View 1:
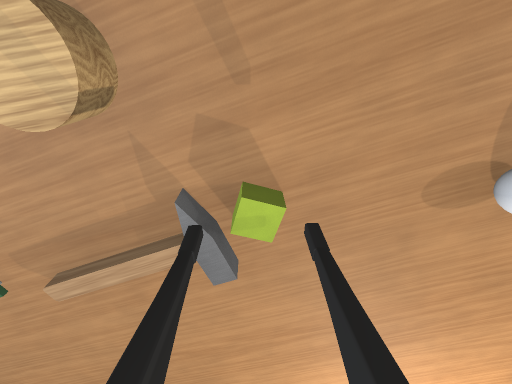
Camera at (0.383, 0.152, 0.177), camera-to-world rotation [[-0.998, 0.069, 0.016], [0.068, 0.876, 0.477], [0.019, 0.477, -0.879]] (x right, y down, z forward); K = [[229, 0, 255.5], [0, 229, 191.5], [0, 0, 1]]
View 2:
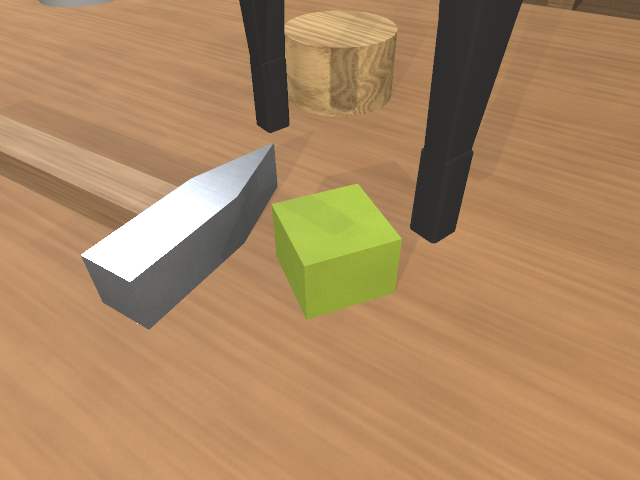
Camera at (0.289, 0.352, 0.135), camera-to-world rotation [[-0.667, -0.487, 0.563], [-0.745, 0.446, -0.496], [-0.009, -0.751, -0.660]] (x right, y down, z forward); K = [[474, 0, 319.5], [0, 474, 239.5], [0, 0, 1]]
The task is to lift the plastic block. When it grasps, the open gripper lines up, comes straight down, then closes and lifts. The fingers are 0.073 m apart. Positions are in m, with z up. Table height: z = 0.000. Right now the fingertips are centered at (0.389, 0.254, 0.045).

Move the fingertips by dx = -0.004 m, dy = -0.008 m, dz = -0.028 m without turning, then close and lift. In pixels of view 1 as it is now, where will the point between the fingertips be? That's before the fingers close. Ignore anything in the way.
(257, 200)

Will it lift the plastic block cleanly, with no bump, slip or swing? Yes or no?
Yes

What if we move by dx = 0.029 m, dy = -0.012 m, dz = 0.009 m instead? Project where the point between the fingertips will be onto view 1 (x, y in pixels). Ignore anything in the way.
(209, 226)

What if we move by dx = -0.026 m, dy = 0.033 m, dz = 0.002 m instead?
(290, 263)

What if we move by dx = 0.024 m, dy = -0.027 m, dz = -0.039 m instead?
(221, 174)

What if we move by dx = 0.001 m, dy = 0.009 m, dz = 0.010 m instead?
(252, 248)
